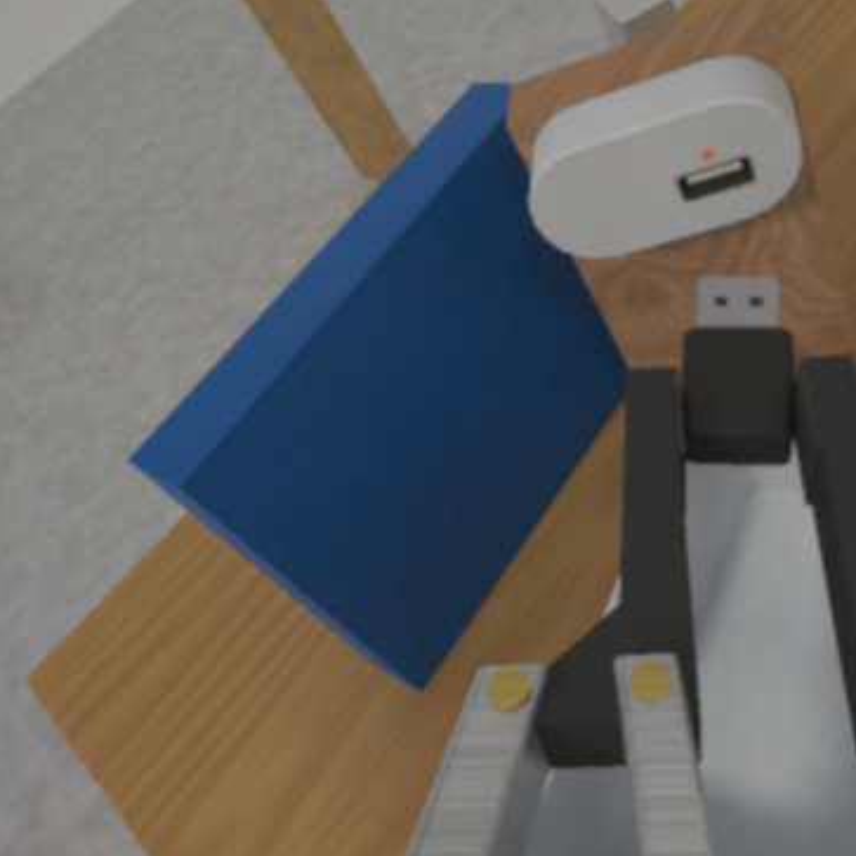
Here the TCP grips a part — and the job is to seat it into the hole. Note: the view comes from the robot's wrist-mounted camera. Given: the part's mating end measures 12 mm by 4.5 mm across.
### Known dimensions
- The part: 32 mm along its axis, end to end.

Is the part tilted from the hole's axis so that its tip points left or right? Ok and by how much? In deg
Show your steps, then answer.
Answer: Tip at (737, 286)
30 mm back along its center line: (737, 438)
If it were straight, that would be at (758, 433)
The difference has a component of 21.4 px left
At about 7.42 px/mm, that's 21.4 / 7.42 = 2.9 mm
Its rear end leans asin(2.9 / 30) = 6° that way, so its tip points right
Final answer: 6 deg right
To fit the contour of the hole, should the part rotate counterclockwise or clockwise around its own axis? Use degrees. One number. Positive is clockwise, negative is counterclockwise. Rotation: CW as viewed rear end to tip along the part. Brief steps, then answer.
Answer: Across its tip, its midline runs from (699, 286) to (776, 286)
Matched to the hole, that would run from (700, 294) to (776, 278)
So it's rolled about 16° clockwise
Final answer: -16
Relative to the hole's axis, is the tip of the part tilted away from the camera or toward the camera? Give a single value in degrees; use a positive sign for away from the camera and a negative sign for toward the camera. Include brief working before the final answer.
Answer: If it were straight, the part would be seen about 42° from end-on
It's seen about 44° from end-on
Its rear end leans 44 - 42 = 2° away from the camera, so its tip points toward the camera
Final answer: -2
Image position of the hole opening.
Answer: (716, 179)
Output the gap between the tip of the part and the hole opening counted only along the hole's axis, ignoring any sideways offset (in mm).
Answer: 27.7
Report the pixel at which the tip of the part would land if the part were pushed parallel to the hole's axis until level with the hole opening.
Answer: (723, 180)
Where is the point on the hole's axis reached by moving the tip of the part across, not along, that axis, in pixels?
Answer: (729, 285)
